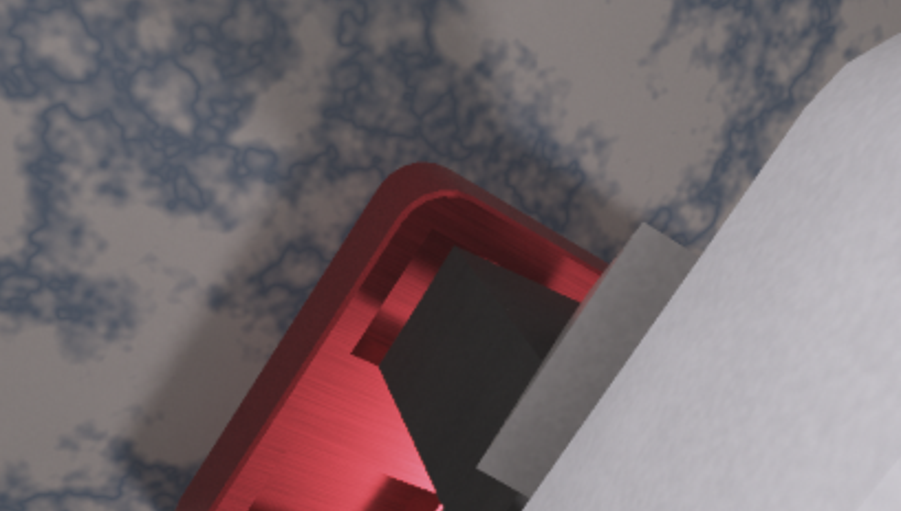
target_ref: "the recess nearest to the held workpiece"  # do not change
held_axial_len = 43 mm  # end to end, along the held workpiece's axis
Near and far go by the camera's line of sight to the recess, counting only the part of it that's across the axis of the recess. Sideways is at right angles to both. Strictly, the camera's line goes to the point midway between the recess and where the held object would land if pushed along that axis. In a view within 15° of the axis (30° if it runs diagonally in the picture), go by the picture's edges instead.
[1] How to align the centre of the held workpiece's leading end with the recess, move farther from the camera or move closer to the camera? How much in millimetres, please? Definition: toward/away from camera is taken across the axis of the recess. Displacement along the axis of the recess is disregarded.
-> 2.1 mm farther
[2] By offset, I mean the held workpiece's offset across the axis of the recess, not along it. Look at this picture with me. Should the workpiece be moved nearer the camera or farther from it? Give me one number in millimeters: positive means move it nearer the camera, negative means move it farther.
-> -2.1 mm
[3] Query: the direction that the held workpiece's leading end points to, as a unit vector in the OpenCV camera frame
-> [-0.37, -0.43, 0.82]
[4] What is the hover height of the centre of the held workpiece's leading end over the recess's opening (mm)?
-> 7.4
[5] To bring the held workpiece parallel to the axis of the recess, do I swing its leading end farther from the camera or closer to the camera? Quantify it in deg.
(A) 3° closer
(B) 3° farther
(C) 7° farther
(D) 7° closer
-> C
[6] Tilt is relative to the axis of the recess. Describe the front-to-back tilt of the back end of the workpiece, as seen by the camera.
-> Leaning away from the camera
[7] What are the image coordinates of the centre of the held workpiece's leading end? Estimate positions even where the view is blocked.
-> [487, 333]
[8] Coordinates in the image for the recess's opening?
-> [468, 330]
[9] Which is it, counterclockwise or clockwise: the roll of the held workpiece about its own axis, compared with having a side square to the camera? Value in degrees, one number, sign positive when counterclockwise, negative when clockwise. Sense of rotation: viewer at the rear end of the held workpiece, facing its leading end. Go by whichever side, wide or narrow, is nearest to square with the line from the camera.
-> 27
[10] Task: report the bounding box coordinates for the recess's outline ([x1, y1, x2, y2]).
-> [350, 228, 577, 419]
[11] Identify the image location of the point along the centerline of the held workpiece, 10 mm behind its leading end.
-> [510, 365]
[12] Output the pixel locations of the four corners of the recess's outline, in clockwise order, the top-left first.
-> [432, 228], [577, 308], [500, 419], [350, 354]
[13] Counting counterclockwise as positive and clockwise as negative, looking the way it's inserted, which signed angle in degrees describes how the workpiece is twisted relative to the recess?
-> 2°
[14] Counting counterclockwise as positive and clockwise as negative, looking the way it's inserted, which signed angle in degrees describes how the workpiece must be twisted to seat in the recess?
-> -2°
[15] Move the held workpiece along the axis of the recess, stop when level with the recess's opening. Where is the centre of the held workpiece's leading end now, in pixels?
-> [475, 314]
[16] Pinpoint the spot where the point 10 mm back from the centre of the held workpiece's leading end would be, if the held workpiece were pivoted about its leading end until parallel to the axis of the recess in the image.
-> [506, 361]
